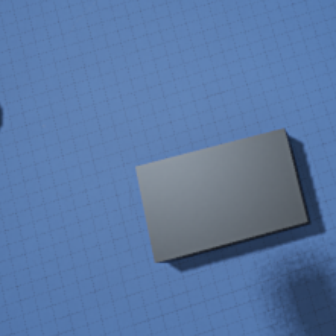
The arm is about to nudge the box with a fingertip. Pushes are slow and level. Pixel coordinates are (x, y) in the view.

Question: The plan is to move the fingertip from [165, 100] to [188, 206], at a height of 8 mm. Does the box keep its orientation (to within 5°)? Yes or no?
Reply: No
